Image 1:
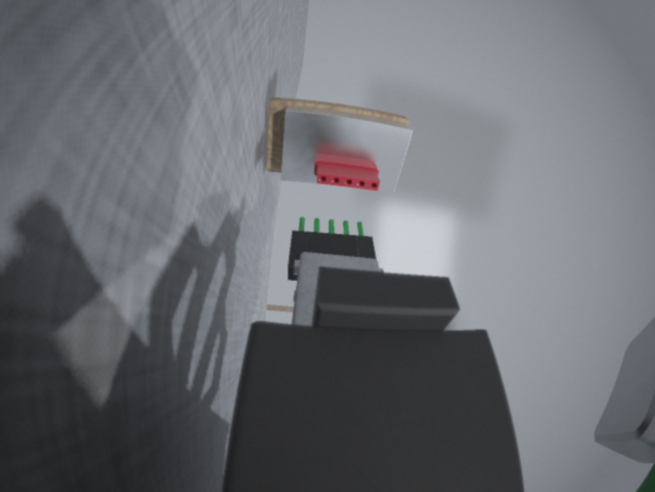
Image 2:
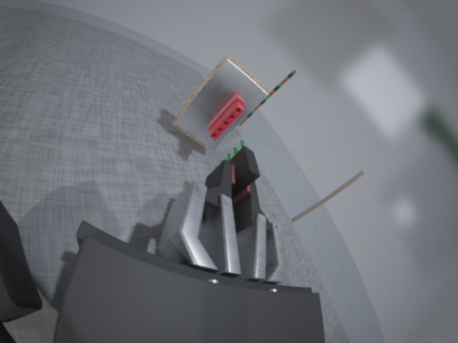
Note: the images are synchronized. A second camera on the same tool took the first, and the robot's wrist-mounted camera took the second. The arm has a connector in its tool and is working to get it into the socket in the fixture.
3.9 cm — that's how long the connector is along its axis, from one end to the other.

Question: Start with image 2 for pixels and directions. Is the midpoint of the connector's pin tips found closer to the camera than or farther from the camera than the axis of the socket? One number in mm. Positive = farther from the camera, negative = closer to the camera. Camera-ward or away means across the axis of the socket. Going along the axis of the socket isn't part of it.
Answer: 15.3
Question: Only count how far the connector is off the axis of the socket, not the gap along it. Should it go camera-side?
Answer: Yes.
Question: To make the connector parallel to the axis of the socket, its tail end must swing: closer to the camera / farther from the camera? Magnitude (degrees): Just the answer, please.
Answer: 3.2 degrees closer
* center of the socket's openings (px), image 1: (348, 182)
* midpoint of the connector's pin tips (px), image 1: (331, 221)
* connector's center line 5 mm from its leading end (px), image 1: (331, 227)
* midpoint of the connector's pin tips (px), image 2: (228, 155)
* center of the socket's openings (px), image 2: (225, 123)
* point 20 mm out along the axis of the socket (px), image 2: (225, 134)
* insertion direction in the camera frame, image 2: [-0.01, -0.64, 0.77]
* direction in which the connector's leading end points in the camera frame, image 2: [-0.07, -0.68, 0.73]
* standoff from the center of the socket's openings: 25.9 mm
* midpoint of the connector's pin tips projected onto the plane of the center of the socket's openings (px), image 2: (228, 138)
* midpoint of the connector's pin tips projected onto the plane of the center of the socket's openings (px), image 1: (329, 196)
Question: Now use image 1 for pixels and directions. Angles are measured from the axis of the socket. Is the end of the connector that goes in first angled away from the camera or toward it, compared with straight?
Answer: toward
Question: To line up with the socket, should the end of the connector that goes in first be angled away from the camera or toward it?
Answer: away
